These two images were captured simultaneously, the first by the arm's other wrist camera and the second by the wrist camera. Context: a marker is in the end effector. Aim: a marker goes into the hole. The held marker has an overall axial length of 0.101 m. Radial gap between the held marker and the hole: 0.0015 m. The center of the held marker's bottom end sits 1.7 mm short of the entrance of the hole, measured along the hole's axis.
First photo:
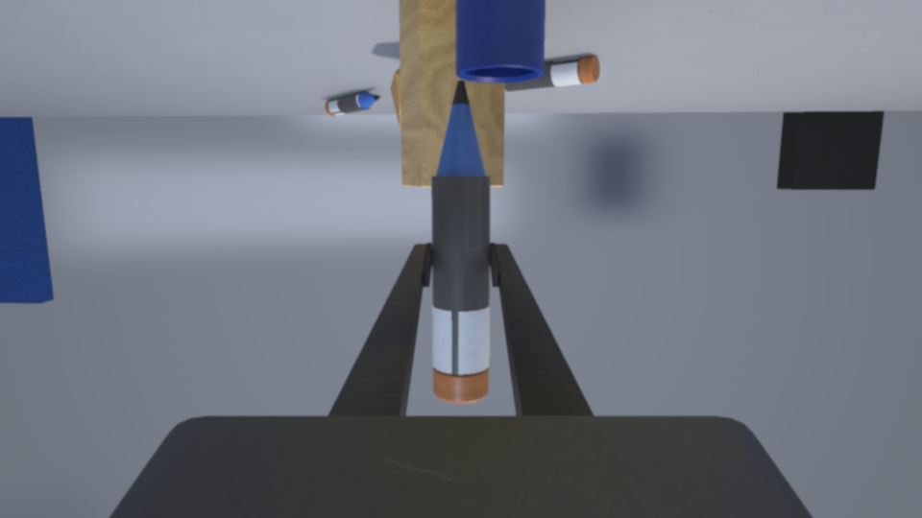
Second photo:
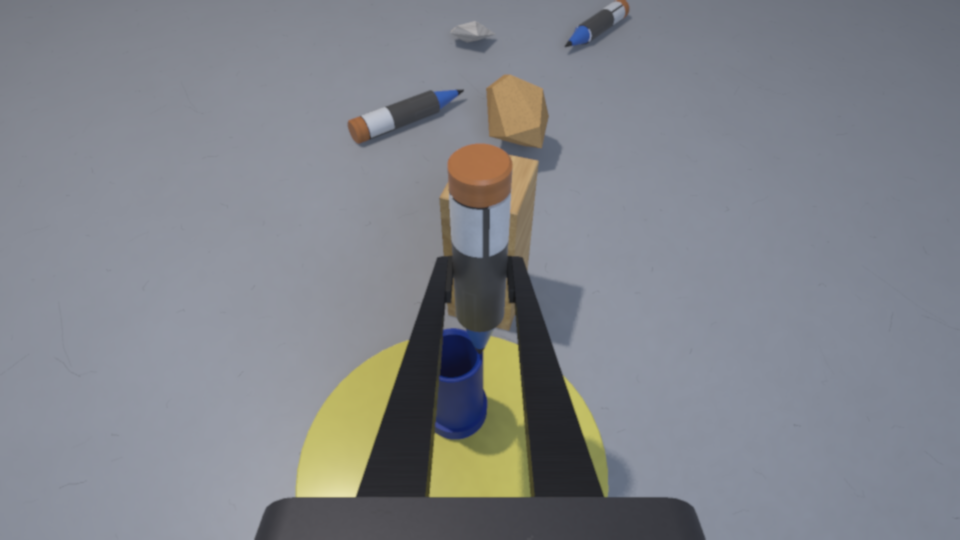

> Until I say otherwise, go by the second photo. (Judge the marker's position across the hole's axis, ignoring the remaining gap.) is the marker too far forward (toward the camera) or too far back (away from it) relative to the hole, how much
too far forward, 1.1 mm
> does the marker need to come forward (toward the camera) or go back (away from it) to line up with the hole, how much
back, 1.1 mm
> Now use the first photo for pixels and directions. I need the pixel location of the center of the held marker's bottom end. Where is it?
(460,80)
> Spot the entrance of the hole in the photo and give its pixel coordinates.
(499,75)
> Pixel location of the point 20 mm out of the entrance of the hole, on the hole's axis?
(498,142)
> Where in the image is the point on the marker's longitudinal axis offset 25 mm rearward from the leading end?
(460,163)
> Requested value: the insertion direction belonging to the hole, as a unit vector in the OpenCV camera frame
[0.00, -0.99, -0.15]
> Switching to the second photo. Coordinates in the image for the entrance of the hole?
(452,353)
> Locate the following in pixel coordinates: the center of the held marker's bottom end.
(480,352)
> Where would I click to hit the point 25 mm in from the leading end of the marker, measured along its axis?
(480,317)
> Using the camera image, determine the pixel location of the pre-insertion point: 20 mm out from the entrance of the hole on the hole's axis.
(450,326)
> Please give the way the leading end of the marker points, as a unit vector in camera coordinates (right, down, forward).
[0.00, 0.65, 0.76]
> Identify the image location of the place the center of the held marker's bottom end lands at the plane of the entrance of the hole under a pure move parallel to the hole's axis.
(480,354)
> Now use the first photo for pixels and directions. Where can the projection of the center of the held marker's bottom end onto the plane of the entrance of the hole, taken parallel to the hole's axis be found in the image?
(460,75)
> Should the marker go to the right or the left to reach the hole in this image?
The right
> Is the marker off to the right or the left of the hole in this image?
The left
